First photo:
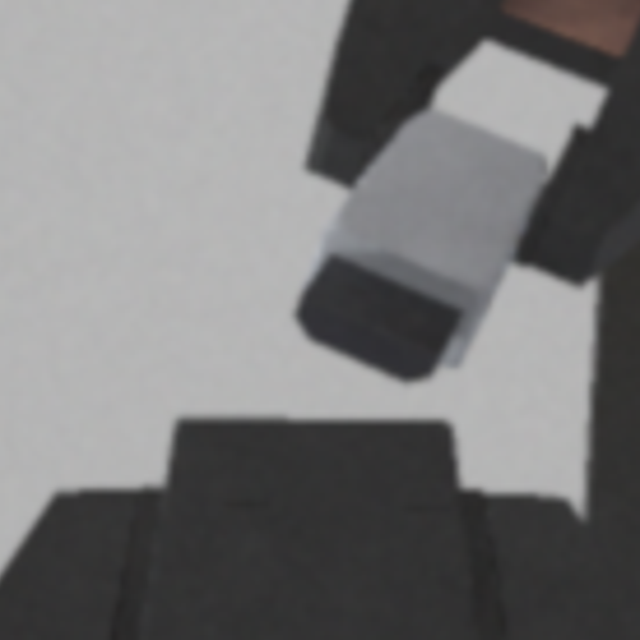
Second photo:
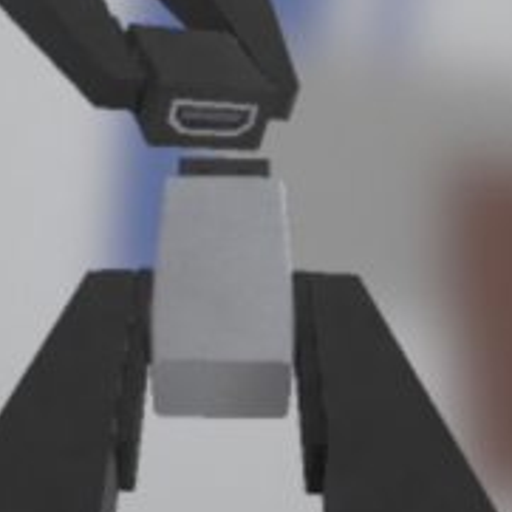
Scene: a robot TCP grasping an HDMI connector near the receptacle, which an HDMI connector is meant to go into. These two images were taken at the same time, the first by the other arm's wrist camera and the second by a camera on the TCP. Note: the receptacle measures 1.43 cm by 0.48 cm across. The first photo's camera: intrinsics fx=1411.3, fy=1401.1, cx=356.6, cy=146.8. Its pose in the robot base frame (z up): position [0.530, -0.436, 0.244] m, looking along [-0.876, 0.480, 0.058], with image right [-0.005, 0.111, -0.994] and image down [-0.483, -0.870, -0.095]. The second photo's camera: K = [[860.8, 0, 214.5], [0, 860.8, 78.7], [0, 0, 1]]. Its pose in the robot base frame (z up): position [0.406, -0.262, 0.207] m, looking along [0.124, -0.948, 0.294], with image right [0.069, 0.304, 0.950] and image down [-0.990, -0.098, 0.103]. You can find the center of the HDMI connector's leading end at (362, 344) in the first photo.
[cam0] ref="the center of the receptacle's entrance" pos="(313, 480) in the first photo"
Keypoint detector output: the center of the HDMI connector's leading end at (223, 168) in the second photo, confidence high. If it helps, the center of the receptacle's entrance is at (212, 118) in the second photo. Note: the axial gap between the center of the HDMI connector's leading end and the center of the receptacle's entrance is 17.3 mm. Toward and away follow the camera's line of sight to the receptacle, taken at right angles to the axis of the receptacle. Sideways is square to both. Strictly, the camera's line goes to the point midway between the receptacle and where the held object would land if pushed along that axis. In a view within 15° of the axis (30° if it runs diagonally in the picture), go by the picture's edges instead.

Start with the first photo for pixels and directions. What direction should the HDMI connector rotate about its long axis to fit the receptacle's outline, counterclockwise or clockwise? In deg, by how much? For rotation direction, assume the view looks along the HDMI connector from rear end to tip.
14.9° clockwise
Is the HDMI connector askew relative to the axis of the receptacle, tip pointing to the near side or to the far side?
Near side
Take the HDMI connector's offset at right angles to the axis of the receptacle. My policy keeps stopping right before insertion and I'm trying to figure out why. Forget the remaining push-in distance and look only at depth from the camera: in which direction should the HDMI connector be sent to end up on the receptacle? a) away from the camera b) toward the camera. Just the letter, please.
a
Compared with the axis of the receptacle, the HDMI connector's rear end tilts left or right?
Right
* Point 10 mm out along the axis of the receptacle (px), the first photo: (315, 402)
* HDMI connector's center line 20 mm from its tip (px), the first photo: (422, 249)
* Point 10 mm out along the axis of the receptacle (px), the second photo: (231, 149)
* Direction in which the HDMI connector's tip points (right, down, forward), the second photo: [0.02, -0.48, 0.88]
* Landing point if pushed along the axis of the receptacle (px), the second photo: (191, 112)
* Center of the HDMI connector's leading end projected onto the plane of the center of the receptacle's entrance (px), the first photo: (366, 471)
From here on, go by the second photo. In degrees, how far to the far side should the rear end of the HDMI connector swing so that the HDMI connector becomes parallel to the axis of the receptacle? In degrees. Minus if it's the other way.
9.6
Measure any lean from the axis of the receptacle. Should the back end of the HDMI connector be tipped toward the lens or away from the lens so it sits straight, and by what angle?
Away from the lens, 9.6°
